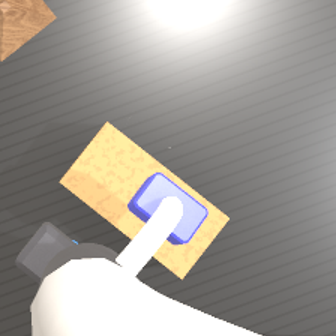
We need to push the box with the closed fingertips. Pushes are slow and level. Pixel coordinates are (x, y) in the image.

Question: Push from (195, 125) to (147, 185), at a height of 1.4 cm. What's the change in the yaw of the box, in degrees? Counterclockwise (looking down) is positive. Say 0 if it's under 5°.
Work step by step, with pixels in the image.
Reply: In the image, it goes mostly down.
The center of mass is at (140, 197).
The push's line passes through the center of mass.
Pushing down, through the center of mass, slides it with almost no turn.
Answer: 0
